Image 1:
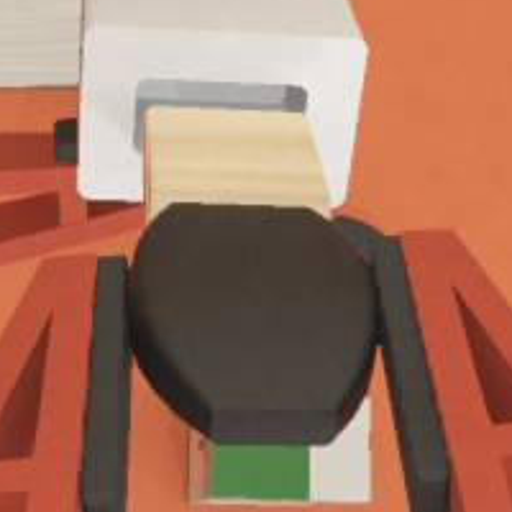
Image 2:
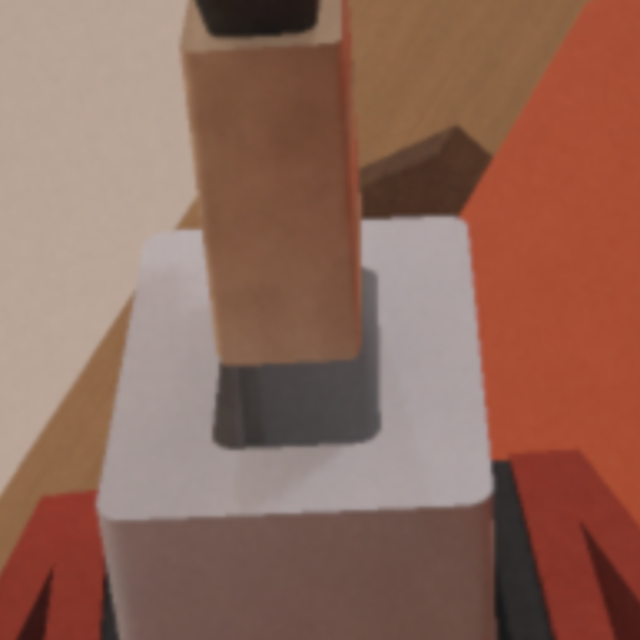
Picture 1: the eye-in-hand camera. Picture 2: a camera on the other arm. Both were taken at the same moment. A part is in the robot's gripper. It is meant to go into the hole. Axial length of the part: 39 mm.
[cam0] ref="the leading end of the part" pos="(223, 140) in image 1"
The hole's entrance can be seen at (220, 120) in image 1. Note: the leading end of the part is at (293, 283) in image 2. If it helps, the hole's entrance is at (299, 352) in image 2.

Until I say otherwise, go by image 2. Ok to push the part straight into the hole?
Yes. It's lined up and straight, so guide it straight in.
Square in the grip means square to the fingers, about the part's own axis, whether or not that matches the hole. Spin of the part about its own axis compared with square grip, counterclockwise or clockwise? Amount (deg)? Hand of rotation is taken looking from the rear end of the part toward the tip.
clockwise, 9°
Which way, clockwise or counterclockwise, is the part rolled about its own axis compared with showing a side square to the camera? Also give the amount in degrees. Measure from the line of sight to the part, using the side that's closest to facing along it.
clockwise, 4°
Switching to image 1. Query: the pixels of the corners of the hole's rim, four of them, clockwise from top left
(136, 77), (309, 85), (299, 161), (132, 154)
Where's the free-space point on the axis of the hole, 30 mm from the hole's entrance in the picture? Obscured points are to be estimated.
(254, 315)
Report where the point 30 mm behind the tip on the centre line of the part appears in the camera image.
(259, 346)
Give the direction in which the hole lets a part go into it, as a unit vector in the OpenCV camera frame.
[-0.10, -0.52, 0.85]
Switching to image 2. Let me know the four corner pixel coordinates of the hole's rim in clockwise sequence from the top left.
(229, 273), (377, 265), (381, 442), (210, 450)
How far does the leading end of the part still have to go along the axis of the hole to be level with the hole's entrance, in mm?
3.7 mm
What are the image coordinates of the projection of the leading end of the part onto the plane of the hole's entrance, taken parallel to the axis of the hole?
(299, 352)
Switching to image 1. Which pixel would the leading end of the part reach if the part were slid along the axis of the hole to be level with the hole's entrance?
(220, 120)
